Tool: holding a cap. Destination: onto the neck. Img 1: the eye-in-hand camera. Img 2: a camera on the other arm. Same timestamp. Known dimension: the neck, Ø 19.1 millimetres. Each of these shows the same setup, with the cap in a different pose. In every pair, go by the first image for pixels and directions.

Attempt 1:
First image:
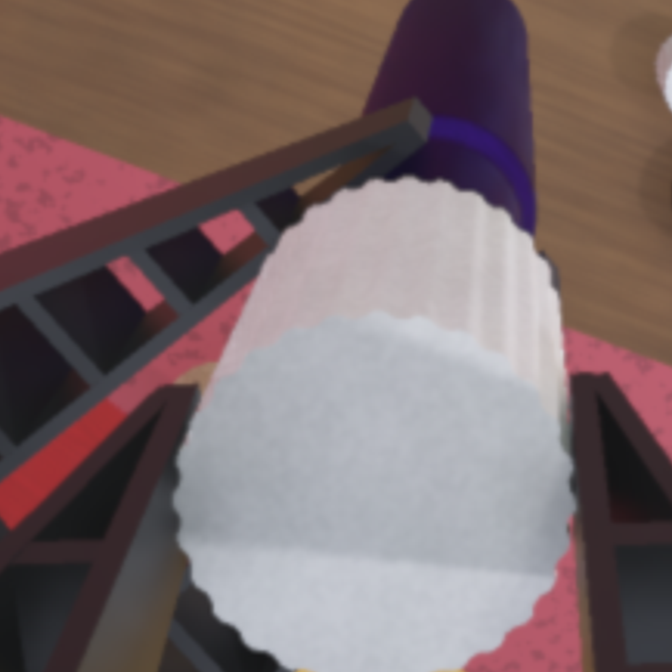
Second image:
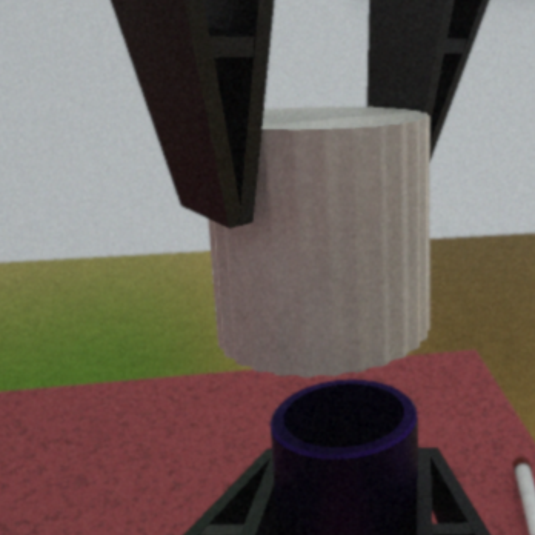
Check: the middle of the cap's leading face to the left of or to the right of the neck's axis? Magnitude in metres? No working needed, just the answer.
left, 0.001 m

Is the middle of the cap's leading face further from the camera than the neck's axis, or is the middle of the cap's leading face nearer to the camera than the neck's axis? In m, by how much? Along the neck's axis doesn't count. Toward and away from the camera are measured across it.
nearer, 0.002 m

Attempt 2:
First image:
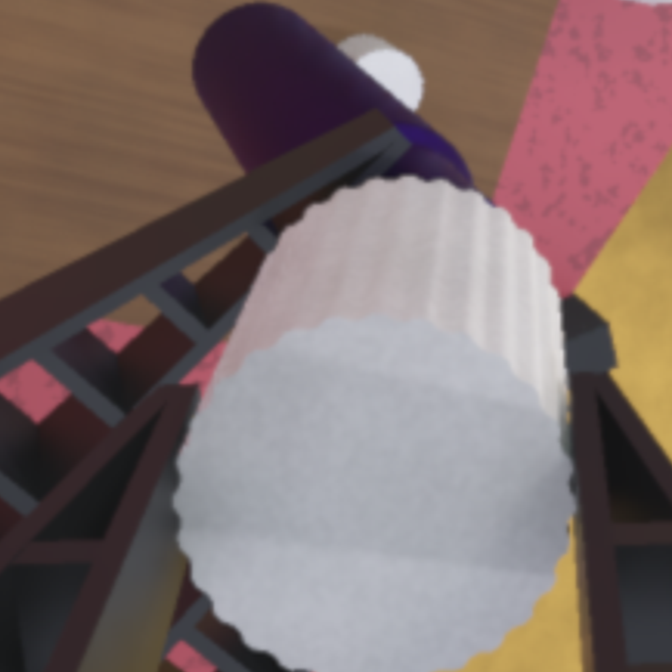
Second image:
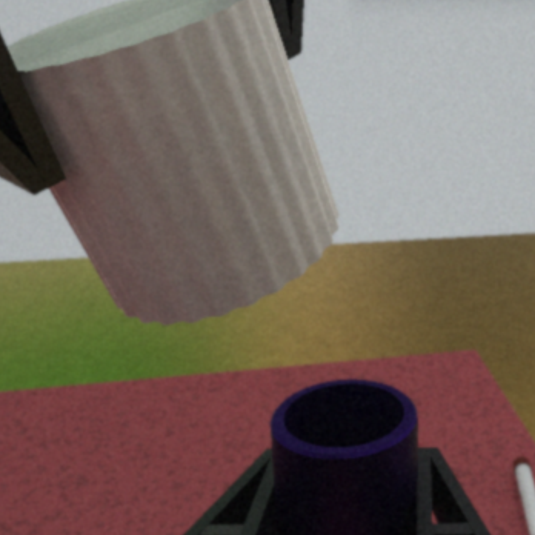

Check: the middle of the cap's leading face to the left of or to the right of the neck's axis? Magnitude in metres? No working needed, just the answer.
left, 0.011 m

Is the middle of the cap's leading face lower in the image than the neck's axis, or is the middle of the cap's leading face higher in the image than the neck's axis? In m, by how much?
higher, 0.007 m

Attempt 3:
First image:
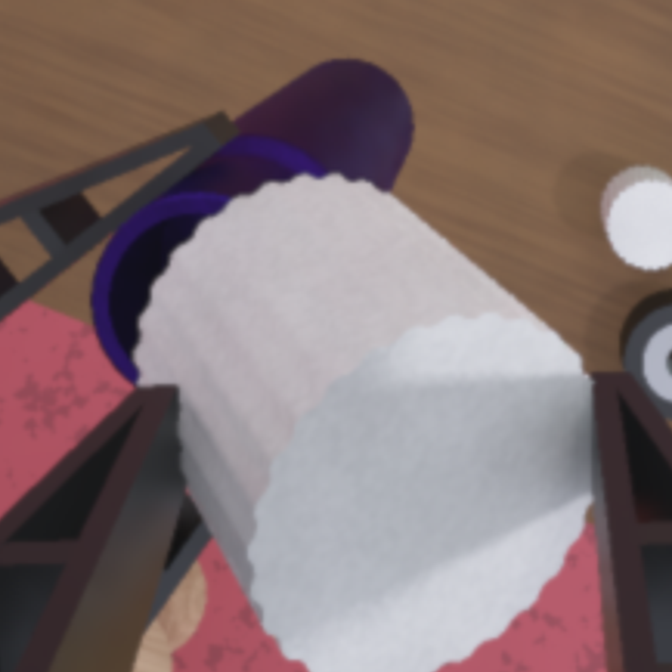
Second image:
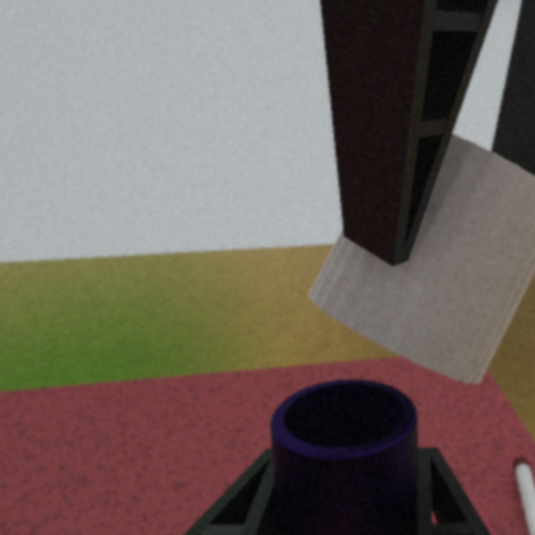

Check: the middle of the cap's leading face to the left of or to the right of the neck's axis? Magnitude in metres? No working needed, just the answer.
right, 0.010 m

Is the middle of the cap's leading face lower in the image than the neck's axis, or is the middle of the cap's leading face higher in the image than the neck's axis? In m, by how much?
0.000 m

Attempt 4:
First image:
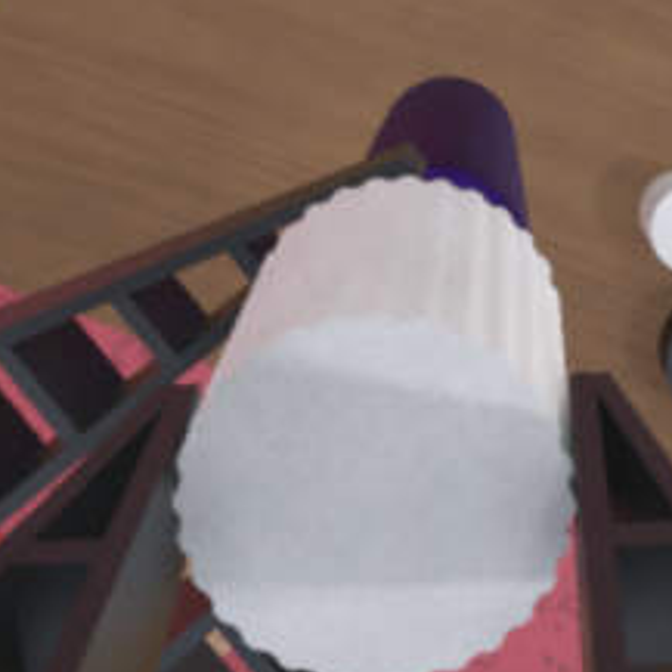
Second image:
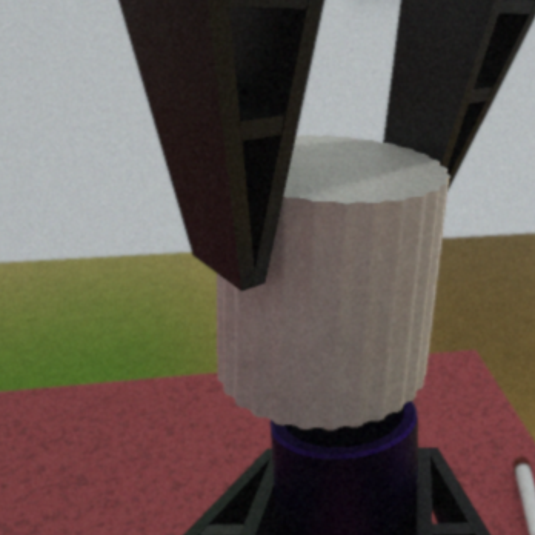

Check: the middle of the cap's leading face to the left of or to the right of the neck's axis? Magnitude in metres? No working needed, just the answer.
left, 0.001 m

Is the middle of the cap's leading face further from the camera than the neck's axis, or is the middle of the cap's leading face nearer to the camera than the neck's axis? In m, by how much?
nearer, 0.003 m

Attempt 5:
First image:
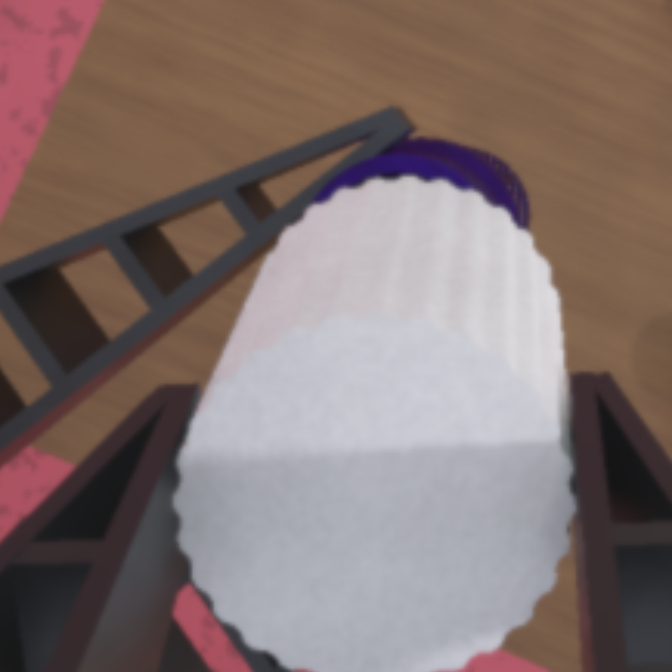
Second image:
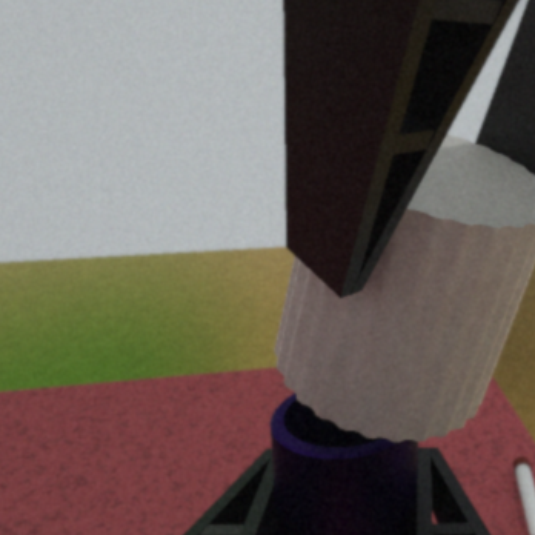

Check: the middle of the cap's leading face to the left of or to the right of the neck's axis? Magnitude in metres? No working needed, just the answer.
right, 0.002 m

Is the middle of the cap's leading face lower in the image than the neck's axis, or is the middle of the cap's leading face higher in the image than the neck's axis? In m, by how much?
lower, 0.005 m
